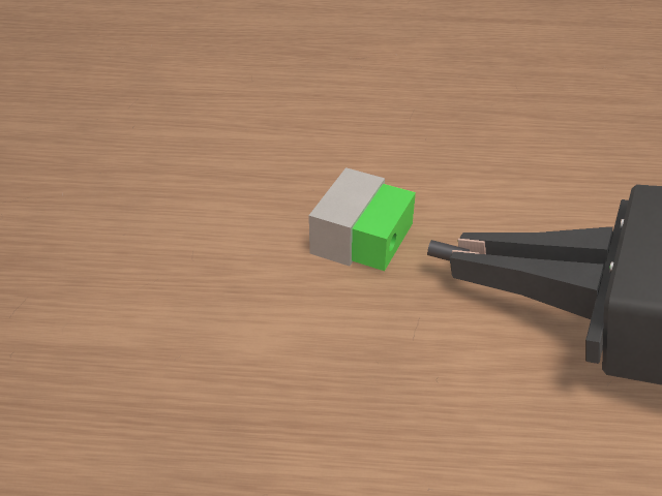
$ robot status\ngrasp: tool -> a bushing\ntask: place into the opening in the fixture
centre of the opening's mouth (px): (392,242)
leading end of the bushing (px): (429,247)
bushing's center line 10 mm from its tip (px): (447,252)
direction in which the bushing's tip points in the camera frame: [-0.92, -0.24, 0.31]
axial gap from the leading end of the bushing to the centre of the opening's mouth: 21.4 mm
